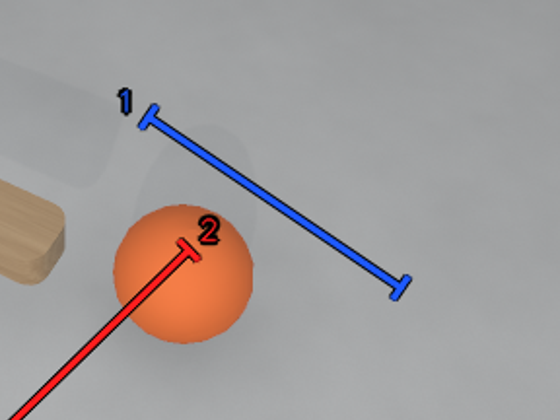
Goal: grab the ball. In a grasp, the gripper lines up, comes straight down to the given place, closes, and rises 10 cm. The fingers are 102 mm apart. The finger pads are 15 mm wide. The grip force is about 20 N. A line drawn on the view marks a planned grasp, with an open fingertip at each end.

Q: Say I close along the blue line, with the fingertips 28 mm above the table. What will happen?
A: The fingers miss it, and close on air.
